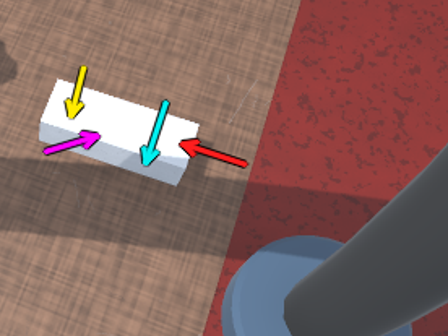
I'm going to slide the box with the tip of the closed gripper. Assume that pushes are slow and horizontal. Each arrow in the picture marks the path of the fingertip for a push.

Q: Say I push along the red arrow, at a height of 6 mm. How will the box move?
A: It slides along with almost no turn.
